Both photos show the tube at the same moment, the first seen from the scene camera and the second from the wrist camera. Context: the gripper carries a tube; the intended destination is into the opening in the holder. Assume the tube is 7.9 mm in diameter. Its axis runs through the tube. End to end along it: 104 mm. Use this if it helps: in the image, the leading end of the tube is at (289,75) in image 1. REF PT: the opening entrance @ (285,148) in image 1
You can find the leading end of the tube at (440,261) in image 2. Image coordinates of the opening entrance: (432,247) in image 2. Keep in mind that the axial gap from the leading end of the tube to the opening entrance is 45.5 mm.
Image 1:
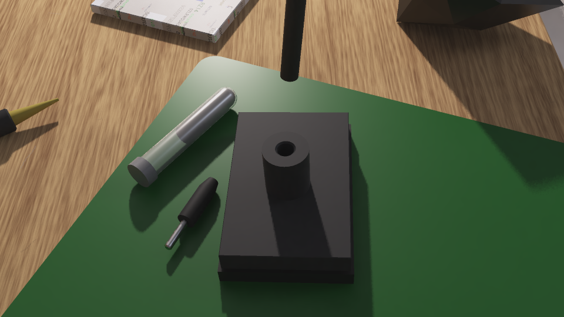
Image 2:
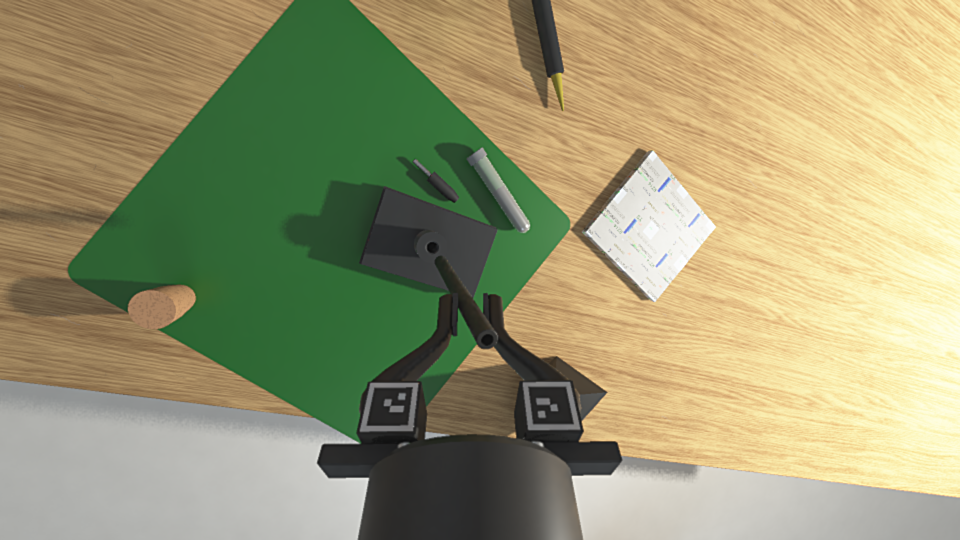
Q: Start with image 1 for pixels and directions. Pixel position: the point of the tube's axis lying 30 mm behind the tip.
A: (294,16)
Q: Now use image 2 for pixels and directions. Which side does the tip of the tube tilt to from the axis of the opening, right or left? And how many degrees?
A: left, 0.3°
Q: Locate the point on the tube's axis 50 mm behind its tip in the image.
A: (456,288)
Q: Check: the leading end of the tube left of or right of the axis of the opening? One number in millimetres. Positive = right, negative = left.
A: -0.7
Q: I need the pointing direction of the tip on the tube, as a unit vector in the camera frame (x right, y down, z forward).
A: [-0.25, -0.29, 0.93]
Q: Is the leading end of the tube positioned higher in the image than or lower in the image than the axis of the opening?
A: lower
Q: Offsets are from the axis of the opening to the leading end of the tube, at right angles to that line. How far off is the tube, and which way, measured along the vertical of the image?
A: 3.8 mm toward the bottom
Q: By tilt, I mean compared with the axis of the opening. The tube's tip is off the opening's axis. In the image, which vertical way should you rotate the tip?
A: Down
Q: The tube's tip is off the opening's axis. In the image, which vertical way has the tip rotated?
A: Up
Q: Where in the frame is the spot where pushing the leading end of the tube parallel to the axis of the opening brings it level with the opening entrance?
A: (431,252)
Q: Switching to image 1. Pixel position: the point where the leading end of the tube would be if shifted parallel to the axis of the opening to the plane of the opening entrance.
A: (293,147)
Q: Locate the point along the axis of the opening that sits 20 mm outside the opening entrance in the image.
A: (283,119)
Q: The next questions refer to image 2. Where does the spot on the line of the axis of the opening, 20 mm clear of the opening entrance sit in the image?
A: (436,250)
